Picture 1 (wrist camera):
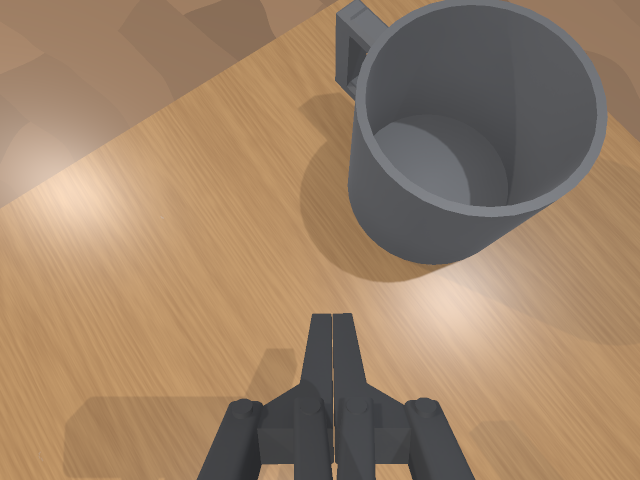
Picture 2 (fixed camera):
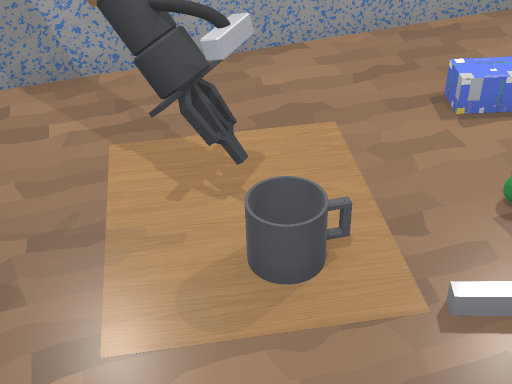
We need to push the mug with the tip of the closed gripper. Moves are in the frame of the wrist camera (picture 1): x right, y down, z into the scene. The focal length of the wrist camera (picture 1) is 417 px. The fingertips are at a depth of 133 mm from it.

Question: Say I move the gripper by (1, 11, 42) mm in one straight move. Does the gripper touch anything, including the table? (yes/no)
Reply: no

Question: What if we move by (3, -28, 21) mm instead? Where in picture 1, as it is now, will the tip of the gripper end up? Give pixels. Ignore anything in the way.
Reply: (339, 240)

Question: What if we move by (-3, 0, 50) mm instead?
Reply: (321, 303)

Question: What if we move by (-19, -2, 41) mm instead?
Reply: (283, 303)

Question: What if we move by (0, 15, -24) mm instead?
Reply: (335, 406)

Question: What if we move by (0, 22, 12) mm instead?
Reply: (331, 385)

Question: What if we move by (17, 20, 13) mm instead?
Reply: (381, 376)

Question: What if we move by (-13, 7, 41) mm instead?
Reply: (297, 323)

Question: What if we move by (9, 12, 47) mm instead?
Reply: (349, 332)
